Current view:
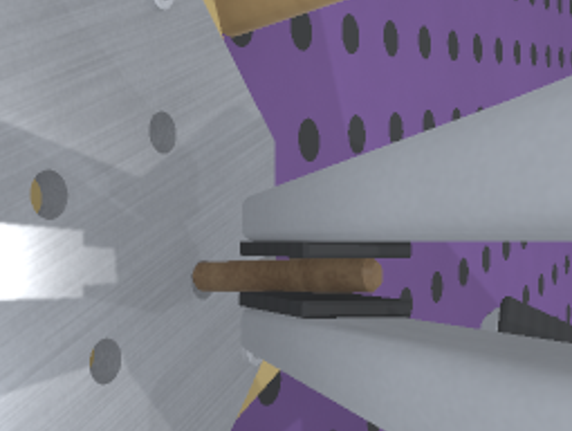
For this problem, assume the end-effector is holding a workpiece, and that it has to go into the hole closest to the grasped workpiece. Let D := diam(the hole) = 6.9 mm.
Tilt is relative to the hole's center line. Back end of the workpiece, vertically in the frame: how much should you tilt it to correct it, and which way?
4°, down
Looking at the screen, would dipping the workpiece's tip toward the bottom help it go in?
No
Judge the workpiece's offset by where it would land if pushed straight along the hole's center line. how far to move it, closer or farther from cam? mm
farther, 2.0 mm
